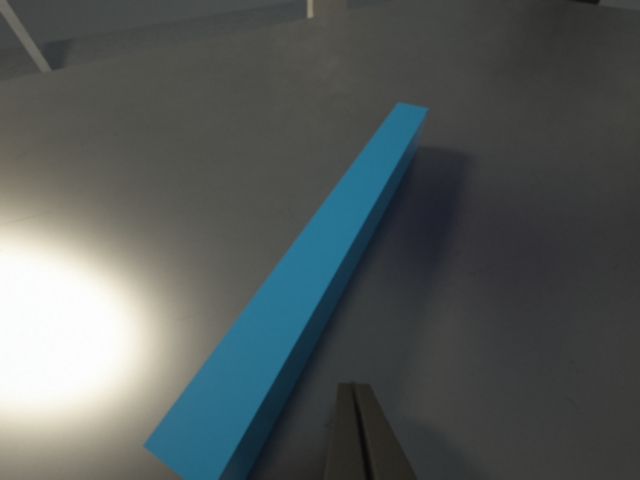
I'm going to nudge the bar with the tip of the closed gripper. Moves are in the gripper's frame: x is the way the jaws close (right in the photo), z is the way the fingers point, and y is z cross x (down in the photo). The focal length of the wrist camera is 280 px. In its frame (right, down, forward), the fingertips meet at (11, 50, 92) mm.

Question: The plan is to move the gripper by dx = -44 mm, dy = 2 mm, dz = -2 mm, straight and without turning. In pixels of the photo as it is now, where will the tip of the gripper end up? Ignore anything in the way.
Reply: (215, 401)

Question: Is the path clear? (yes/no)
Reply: no
